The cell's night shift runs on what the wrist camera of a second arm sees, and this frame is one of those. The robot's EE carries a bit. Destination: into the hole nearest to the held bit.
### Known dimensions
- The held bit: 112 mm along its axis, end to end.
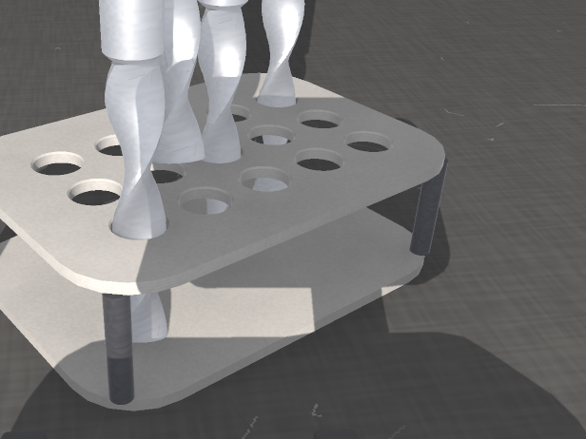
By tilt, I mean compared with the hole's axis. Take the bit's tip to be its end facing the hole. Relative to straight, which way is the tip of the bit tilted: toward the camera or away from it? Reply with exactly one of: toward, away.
toward

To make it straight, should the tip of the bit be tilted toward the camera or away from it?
The tip should be tilted 4° away from the camera.

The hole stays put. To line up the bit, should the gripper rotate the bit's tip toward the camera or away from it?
Rotate the tip 4° away from the camera.

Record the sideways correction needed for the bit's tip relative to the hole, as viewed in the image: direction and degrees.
Left, 3°

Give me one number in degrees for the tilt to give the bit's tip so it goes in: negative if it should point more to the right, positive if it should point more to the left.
+3°

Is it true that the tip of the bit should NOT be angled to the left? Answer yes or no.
no

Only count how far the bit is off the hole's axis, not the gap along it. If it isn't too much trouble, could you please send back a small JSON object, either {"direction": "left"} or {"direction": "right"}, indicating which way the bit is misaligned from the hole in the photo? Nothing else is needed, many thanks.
{"direction": "left"}

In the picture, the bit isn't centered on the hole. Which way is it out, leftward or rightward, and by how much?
Leftward, 5.5 mm

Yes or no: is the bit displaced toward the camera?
Yes

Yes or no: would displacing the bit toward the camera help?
No
